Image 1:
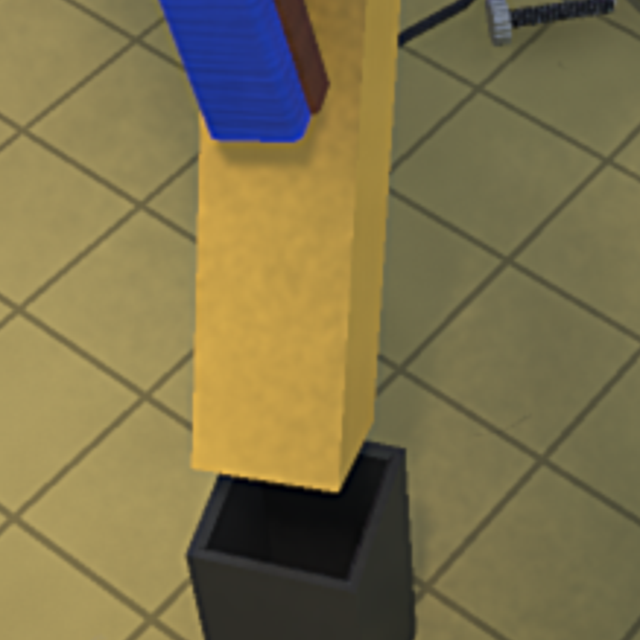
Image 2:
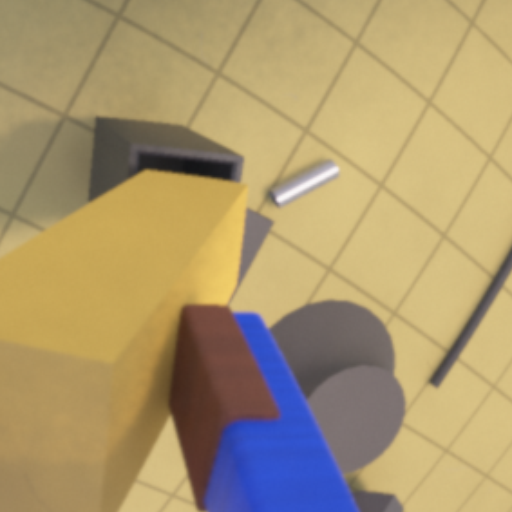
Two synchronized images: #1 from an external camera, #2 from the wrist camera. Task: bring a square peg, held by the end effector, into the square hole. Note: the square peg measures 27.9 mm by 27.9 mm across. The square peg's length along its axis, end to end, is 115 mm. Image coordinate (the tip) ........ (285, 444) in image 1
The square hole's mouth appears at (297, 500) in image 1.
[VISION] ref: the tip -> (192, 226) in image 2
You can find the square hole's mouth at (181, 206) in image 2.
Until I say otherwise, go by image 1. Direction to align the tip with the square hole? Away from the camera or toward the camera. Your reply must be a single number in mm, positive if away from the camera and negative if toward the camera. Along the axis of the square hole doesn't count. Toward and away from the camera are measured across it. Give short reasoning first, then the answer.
Image 1: tip at (285, 444), square hole at (297, 500)
Image 2: tip at (192, 226), square hole at (181, 206)
Let g be the gap along the axis, d the offset away from image 1's camera, and s the offset to the right in image 1
s ≈ -0.9 mm
In image 1 it looks 10.9 mm out along the axis: 0.54 g + 0.84 d = 10.9
In image 2 it looks 5.8 mm out along the axis: 0.34 g - 0.44 d - 0.83 s = 5.8
Solving: g = 17.3 mm, d = 1.9 mm
So: -1.9

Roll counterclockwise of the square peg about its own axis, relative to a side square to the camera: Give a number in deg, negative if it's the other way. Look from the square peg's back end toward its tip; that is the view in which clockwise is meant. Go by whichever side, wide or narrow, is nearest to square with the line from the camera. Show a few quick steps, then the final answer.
Across its tip, its midline runs from (214, 433) to (356, 455)
Square to the camera, that would run from (211, 442) to (358, 447)
So it's rolled about 14° clockwise
So: -14

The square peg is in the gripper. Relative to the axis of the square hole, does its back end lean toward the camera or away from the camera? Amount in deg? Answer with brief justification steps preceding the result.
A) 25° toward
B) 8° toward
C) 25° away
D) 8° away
Tip at (285, 444)
50 mm back along its center line: (295, 205)
If it were straight, that would be at (262, 282)
The difference has a component of 91.3 px away from the camera
At about 4.31 px/mm, that's 91.3 / 4.31 = 21.2 mm
Its back end leans asin(21.2 / 50) = 25° that way, so its tip points toward the camera
So: C

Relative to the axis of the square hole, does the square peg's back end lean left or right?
Right

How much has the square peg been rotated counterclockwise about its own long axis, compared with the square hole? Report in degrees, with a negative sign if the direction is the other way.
3

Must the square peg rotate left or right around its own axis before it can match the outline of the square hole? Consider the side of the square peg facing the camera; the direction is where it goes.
Left
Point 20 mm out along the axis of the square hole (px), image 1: (289, 443)
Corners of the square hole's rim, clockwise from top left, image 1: (252, 427), (387, 457), (345, 577), (204, 545)
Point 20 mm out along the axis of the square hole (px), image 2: (200, 224)
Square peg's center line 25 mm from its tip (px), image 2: (170, 250)
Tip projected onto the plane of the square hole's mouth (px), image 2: (177, 211)
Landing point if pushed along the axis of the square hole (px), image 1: (292, 493)
